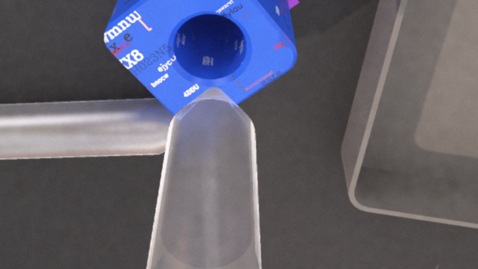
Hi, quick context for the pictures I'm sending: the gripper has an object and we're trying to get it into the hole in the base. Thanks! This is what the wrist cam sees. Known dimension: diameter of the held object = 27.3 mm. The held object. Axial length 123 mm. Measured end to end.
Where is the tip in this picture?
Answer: [214, 95]
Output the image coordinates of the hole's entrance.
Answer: [209, 50]
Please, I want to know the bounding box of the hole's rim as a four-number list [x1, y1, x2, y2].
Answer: [172, 16, 246, 82]
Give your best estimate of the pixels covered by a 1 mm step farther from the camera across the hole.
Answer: 2.4
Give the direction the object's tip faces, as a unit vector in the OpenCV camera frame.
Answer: [0.01, -0.50, 0.87]
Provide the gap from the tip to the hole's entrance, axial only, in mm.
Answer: 26 mm
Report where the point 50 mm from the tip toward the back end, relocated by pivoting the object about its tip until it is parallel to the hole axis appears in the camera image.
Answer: [208, 189]
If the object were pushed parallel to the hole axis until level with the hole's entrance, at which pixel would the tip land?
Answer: [216, 59]
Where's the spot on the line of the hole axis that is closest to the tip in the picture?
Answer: [206, 85]
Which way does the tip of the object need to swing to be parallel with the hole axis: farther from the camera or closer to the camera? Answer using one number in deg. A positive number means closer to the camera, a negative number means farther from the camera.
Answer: 0
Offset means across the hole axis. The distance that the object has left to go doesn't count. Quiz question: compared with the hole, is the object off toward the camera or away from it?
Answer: Away from it
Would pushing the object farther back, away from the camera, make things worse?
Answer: Yes
